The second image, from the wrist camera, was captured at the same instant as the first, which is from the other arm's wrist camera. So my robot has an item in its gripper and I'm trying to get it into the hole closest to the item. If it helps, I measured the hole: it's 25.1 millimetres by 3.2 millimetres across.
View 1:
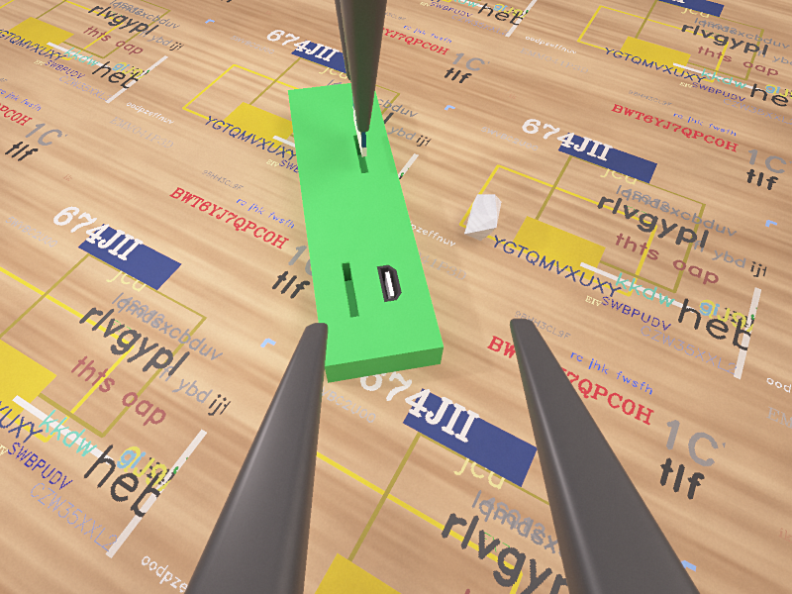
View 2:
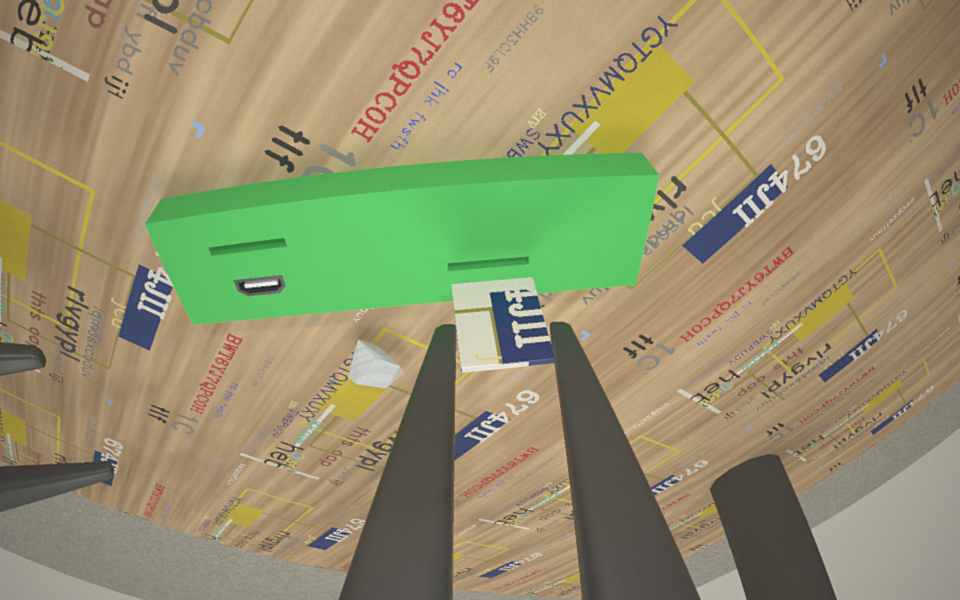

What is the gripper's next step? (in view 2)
It's lined up and straight, so slide it straight in.
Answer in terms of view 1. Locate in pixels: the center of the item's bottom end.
(360, 138)
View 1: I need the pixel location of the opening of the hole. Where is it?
(360, 152)
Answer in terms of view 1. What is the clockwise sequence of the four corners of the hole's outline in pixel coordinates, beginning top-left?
(353, 134), (360, 134), (368, 171), (361, 172)
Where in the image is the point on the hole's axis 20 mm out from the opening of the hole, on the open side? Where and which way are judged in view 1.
(359, 117)
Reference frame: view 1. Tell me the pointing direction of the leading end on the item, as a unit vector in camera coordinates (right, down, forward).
[-0.01, 0.54, 0.84]
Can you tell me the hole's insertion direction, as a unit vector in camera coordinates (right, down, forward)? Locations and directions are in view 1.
[0.00, 0.54, 0.84]
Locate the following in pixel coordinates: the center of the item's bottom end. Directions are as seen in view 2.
(492, 283)
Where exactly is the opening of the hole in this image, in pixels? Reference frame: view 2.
(488, 264)
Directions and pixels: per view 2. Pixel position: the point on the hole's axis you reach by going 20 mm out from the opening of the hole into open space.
(497, 309)
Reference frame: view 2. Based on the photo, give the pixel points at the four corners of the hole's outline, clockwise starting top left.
(447, 264), (528, 257), (528, 265), (448, 272)
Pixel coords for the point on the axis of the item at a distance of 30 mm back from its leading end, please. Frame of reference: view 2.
(507, 360)
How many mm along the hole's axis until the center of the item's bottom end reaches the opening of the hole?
9 mm
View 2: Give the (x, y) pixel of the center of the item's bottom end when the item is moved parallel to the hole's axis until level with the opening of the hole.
(488, 264)
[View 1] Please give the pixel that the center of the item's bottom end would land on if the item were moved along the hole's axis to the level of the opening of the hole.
(361, 152)
